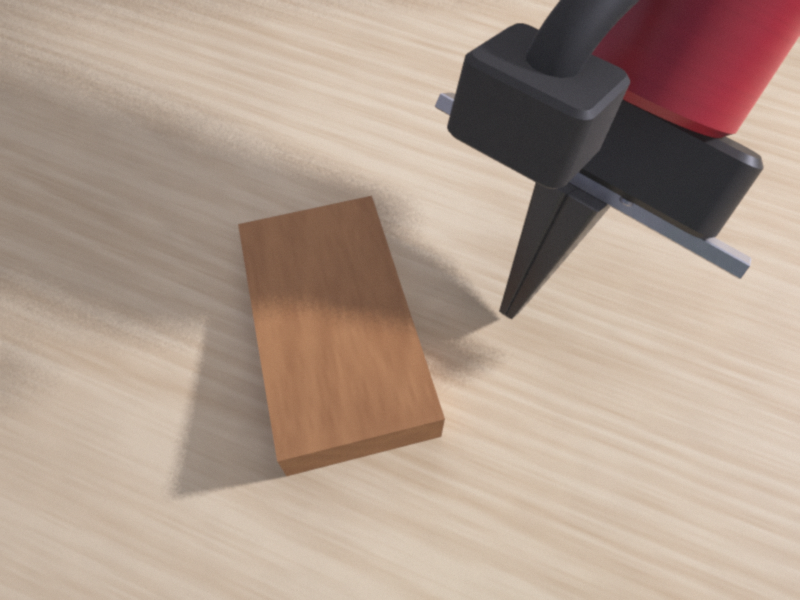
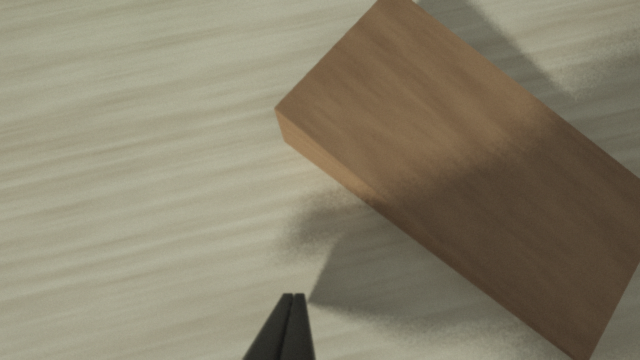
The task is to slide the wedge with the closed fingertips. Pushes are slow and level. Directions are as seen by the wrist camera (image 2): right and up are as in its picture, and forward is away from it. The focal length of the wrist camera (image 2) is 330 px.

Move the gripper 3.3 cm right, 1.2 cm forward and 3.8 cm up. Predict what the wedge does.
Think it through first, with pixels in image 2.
The push goes from [294, 307] to [402, 171].
In image 2, it goes mostly up.
The center of mass is at [434, 138].
The push's line passes through the center of mass.
Pushing up, through the center of mass, slides it with almost no turn.
Answer: It slides along with almost no turn.
